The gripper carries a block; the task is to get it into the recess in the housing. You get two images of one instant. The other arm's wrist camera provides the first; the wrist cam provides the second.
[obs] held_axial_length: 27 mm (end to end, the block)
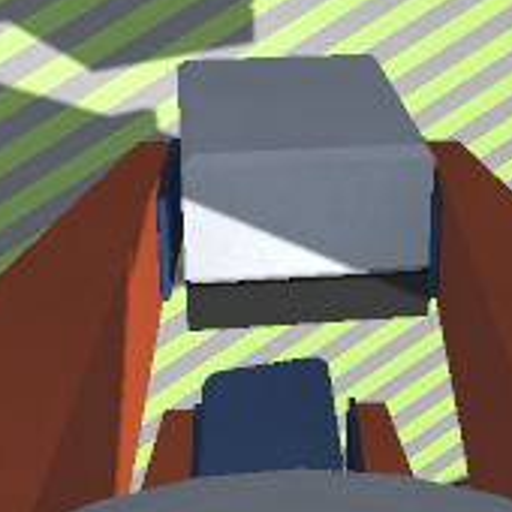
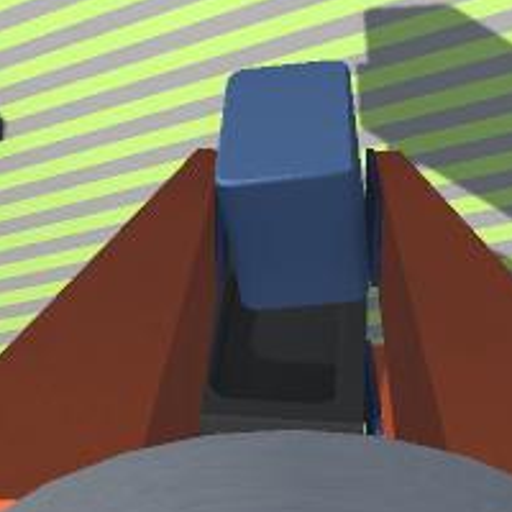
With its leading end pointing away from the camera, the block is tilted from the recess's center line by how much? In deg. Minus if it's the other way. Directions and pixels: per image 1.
-1.4
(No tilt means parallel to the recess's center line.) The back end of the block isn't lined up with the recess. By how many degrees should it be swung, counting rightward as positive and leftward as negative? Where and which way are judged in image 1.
-7.8°
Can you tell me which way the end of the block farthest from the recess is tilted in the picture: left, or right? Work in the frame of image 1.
Right
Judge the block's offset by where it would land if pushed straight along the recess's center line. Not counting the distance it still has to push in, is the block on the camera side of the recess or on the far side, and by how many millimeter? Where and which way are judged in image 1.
On the camera side, 5.0 mm.
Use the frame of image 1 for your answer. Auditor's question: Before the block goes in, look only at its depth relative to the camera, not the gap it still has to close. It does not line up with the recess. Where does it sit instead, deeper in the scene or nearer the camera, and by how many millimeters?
Nearer the camera, 5.0 mm
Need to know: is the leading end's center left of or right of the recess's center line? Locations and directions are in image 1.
Left
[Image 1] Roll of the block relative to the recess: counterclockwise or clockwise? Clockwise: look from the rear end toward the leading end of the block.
Counterclockwise
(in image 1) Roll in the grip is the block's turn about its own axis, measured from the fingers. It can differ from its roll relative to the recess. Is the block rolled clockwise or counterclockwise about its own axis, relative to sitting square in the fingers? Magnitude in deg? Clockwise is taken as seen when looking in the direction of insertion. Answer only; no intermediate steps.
Clockwise, 0.1 deg
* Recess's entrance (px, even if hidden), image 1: (292, 252)
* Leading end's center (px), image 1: (267, 419)
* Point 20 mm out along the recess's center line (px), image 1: (293, 365)
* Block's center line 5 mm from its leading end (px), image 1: (271, 445)
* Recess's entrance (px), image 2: (281, 325)
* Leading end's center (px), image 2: (306, 240)
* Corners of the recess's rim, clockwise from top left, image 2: (235, 261), (341, 267), (334, 399), (212, 391)
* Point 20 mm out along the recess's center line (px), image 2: (281, 248)
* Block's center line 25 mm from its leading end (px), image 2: (287, 123)
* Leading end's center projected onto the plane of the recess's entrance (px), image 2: (304, 344)
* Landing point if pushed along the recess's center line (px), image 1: (264, 267)
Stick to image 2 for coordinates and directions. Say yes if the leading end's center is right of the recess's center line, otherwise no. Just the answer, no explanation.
Yes
